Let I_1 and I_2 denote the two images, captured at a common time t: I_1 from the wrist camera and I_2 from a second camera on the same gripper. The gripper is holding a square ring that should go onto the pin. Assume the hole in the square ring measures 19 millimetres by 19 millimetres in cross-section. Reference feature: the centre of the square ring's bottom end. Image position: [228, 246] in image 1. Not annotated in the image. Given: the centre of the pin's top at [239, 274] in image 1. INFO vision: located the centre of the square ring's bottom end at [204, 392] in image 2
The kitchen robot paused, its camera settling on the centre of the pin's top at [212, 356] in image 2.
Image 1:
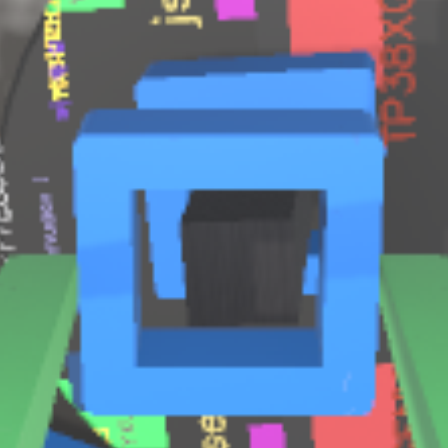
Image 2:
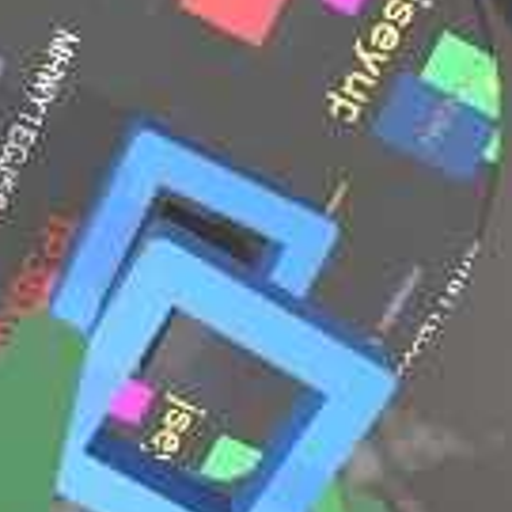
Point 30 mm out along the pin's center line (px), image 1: [208, 397]
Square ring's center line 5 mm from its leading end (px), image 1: [228, 263]
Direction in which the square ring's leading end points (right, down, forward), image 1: [0.00, -0.36, 0.93]
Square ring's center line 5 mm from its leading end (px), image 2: [204, 408]
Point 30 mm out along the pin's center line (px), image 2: [243, 469]
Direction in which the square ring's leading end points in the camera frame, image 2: [0.00, -0.36, 0.93]
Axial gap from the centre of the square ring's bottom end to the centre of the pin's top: 1.7 mm
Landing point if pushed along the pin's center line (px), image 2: [202, 387]
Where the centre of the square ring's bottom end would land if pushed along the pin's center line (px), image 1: [230, 241]

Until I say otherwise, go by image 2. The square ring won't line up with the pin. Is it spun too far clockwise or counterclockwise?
It's spun 4° too far clockwise.

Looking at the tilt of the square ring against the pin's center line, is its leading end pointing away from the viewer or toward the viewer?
Away

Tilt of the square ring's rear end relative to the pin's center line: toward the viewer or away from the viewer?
Toward

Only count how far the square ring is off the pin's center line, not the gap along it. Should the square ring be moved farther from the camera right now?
No

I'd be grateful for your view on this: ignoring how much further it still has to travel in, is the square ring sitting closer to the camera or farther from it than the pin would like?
farther

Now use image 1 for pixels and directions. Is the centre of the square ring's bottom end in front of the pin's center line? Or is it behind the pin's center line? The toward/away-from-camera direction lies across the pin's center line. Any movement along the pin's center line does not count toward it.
In front
